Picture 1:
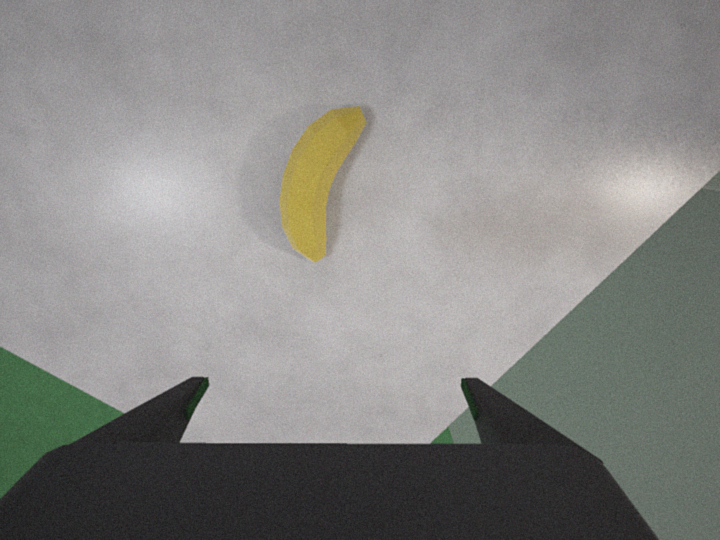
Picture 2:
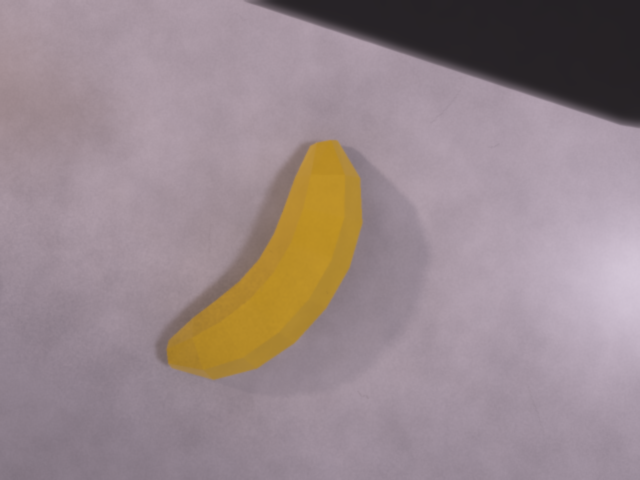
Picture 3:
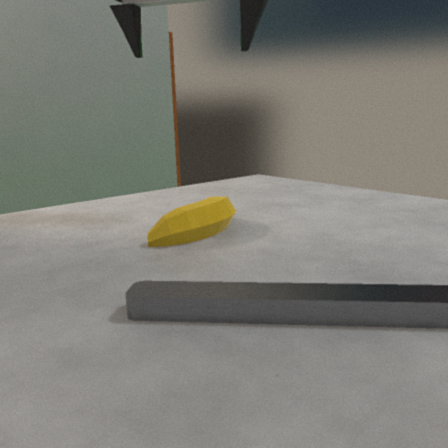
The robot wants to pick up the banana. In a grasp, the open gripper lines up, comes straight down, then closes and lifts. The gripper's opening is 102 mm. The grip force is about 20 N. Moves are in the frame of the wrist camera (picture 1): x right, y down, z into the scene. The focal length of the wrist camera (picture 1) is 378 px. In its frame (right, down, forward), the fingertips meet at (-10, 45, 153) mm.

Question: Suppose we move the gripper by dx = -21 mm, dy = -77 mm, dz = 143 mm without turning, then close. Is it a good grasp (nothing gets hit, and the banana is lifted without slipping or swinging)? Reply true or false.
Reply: true
